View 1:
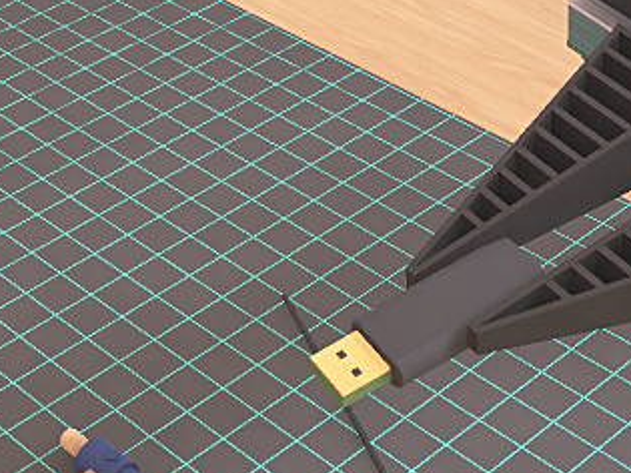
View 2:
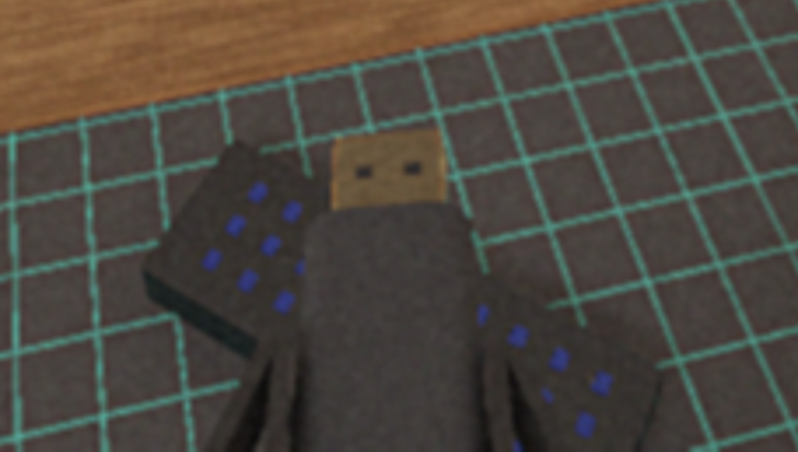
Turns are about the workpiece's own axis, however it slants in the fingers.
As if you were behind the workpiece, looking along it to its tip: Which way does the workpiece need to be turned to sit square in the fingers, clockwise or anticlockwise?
Clockwise
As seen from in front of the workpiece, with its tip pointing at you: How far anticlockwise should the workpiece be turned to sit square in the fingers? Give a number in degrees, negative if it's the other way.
7.1
